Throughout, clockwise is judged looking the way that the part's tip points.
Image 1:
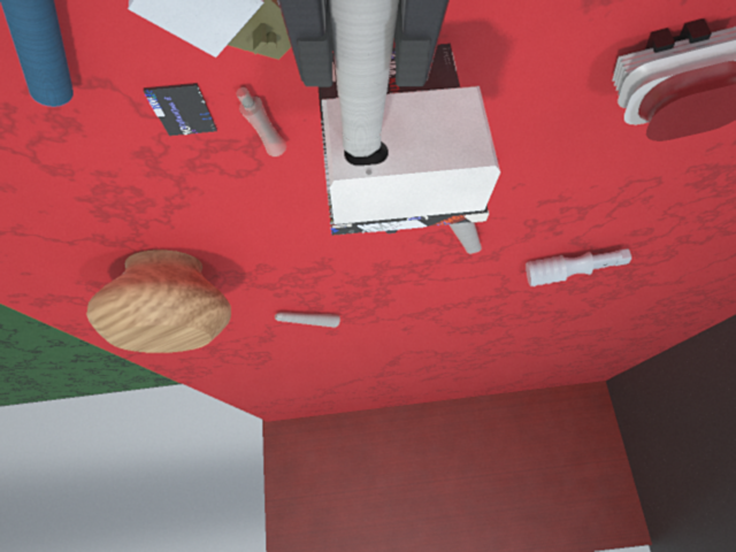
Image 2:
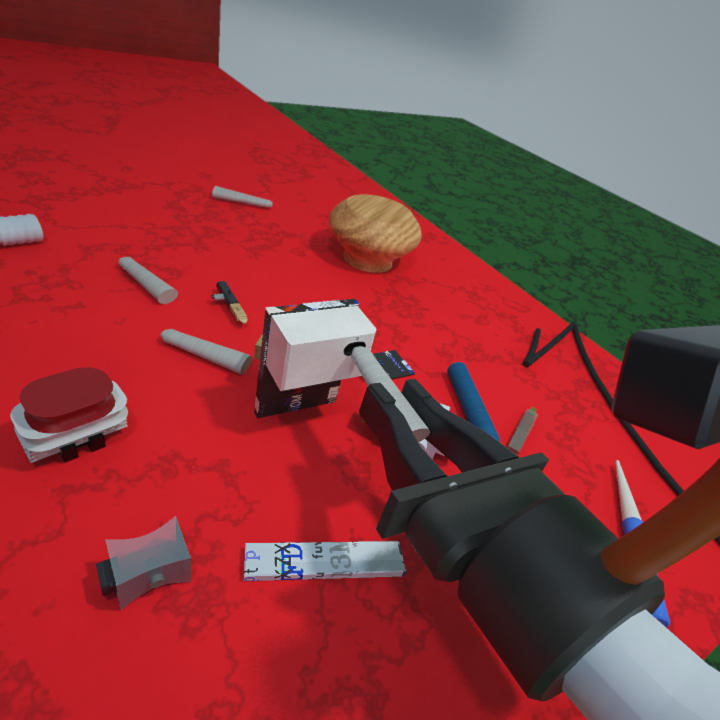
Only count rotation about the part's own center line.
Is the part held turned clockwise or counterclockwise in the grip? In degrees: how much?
Counterclockwise, 7°
